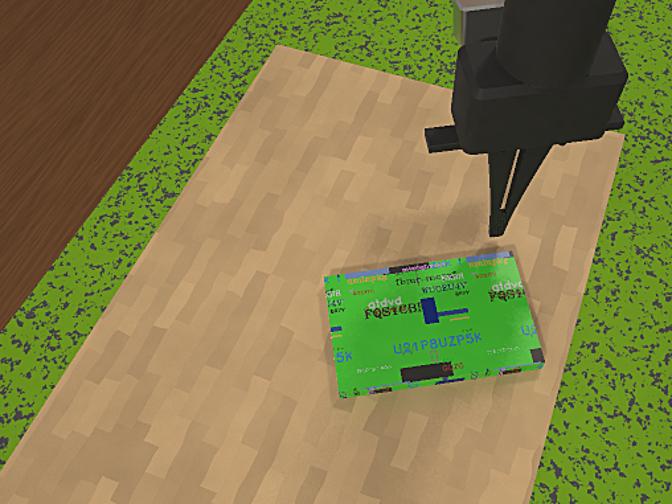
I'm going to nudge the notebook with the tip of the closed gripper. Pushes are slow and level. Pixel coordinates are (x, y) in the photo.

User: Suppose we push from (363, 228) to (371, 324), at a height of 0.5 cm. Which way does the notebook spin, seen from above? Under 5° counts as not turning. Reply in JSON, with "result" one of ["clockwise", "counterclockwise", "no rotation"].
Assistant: {"result": "counterclockwise"}
